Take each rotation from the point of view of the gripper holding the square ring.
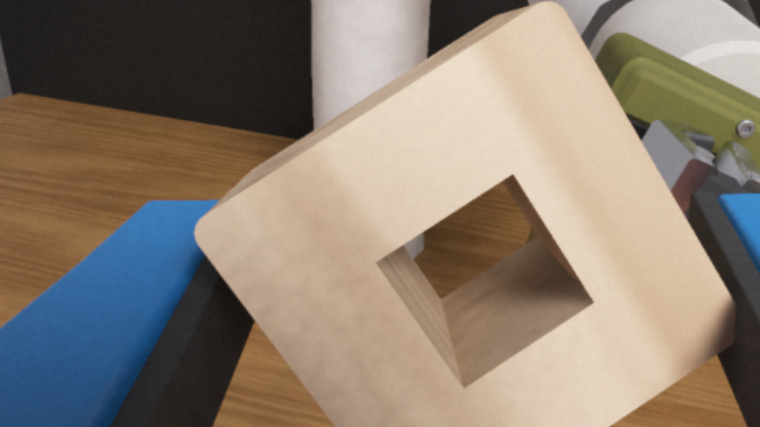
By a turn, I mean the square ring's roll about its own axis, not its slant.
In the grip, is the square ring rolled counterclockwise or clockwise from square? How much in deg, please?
counterclockwise, 32°
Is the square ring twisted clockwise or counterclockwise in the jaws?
counterclockwise
